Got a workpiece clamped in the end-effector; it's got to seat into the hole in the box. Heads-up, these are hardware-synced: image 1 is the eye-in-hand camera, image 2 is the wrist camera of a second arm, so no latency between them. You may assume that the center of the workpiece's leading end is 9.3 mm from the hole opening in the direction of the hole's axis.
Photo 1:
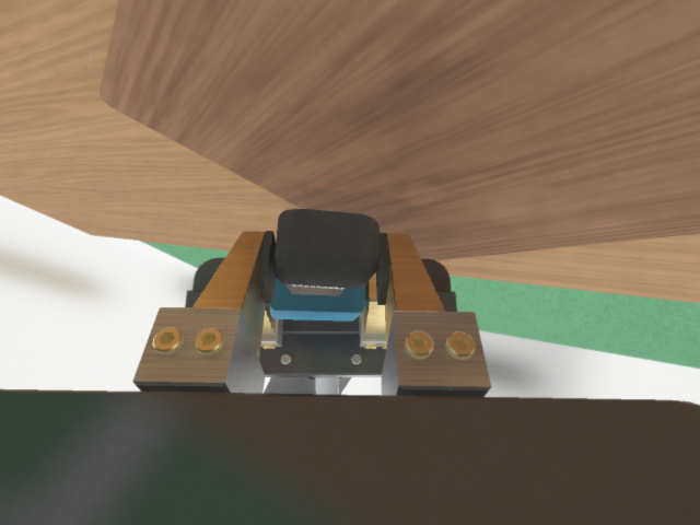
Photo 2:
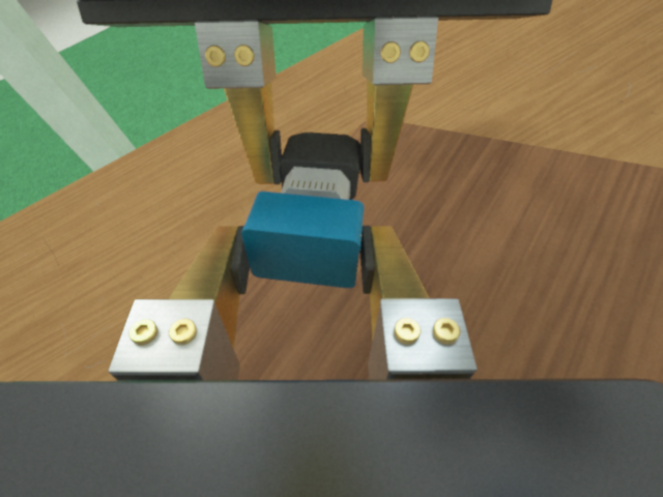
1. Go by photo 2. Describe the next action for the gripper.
It's lined up and straight, so guide it straight in.
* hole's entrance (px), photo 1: (316, 277)
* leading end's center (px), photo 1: (319, 270)
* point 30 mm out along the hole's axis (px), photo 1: (326, 248)
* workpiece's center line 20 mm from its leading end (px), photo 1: (326, 250)
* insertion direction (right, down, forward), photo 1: [-0.17, 0.30, 0.94]
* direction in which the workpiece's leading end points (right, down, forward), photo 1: [-0.17, 0.30, 0.94]
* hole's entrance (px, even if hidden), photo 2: (307, 223)
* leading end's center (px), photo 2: (312, 203)
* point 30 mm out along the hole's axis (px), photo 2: (321, 166)
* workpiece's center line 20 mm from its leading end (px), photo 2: (321, 166)
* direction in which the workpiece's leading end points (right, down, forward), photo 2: [-0.14, 0.76, -0.64]
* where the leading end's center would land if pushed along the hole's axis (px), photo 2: (307, 222)
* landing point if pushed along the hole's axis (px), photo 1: (316, 278)
